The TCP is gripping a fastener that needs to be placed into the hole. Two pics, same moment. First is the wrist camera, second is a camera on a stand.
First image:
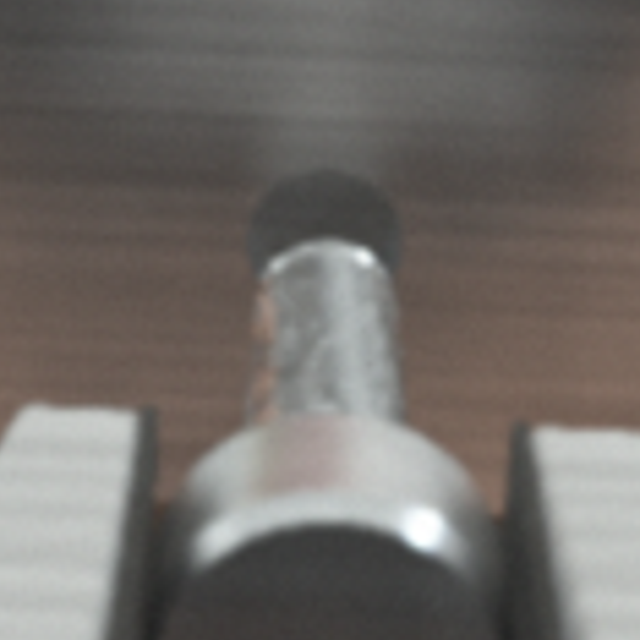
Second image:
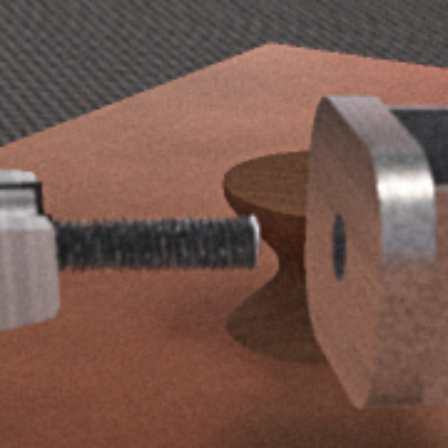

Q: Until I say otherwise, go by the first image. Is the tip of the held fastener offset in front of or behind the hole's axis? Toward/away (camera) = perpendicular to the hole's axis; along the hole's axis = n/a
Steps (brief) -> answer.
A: The first image: tip at (326, 305), hole at (324, 243)
The second image: tip at (255, 243), hole at (339, 247)
Let g be the gap along the axis, d the offset away from the first image's camera, and s the offset to the right in the first image
s ≈ 0.1 mm
In the first image it looks 3.4 mm out along the axis: 0.35 g + 0.94 d = 3.4
In the second image it looks 11.5 mm out along the axis: 0.98 g + 0.05 d - 0.2 s = 11.5
Solving: g = 11.8 mm, d = -0.8 mm
Answer: in front
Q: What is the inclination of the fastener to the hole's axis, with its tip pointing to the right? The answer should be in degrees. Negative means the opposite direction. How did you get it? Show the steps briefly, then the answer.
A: Tip at (326, 305)
30 mm back along its center line: (327, 569)
If it were straight, that would be at (328, 569)
The difference has a component of 0.5 px to the left
At about 23.15 px/mm, that's 0.5 / 23.15 = 0.0 mm
Its rear end leans asin(0.0 / 30) = 0° that way
Answer: 0
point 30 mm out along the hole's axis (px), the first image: (326, 463)
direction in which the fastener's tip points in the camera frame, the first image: [0.00, -0.31, 0.95]
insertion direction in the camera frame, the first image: [0.00, -0.31, 0.95]
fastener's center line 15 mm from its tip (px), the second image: (147, 245)
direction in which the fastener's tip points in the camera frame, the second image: [0.99, -0.02, 0.16]
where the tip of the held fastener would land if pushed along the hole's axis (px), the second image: (339, 242)
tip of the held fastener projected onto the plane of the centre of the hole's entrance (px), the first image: (325, 232)
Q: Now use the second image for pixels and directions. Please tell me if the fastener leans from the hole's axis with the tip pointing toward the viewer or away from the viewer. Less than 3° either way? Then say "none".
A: none
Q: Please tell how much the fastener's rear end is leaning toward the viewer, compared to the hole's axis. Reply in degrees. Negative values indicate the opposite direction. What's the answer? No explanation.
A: 0
